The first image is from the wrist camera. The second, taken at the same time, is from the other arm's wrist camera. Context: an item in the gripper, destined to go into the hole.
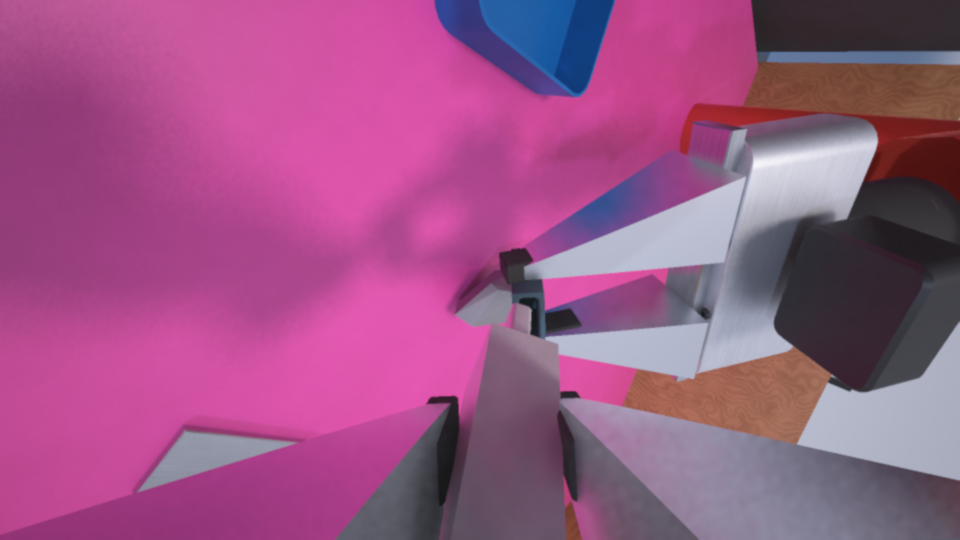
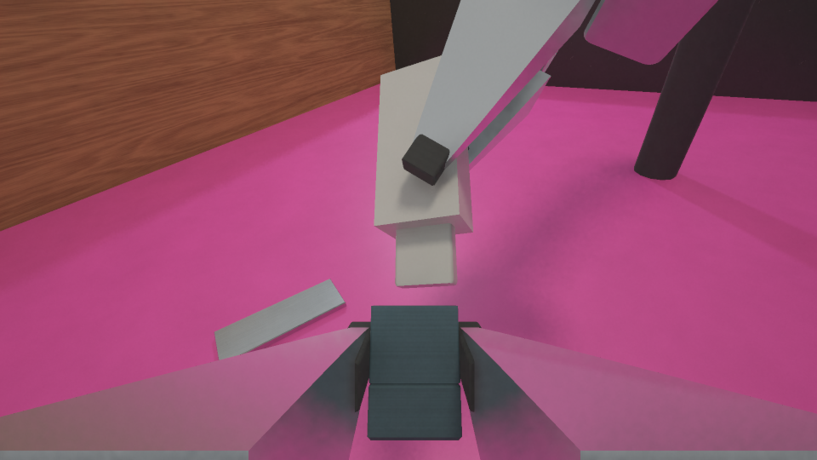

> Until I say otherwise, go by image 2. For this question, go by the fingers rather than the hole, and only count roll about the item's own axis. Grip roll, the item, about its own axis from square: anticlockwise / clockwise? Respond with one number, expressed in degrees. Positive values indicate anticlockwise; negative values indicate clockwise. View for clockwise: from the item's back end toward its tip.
-20

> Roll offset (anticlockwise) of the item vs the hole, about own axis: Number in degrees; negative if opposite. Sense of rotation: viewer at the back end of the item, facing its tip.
-22

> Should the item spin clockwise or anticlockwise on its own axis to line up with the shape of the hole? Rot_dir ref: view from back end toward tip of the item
anticlockwise

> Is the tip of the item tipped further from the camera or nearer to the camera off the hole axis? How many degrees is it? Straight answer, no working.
5° nearer

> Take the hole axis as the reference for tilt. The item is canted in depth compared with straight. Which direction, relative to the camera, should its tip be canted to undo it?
Away from the camera

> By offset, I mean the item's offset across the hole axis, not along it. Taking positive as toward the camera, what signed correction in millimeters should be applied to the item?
+6 mm
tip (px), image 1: x=513, y=325
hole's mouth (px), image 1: x=529, y=321
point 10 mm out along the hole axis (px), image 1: x=530, y=340
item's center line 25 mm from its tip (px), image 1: x=507, y=380
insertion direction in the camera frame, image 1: [0.05, -0.50, 0.86]
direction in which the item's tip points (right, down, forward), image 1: [0.13, -0.51, 0.85]
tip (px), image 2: x=425, y=285
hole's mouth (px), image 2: x=414, y=305
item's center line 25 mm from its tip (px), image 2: x=425, y=215
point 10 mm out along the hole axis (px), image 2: x=414, y=273
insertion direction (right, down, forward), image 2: [0.00, 0.97, -0.25]
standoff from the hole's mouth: 6 mm
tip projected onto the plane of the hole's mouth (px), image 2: x=426, y=305
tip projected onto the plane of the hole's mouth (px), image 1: x=513, y=314

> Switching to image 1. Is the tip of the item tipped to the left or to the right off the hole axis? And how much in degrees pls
5° right

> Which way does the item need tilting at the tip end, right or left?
Left
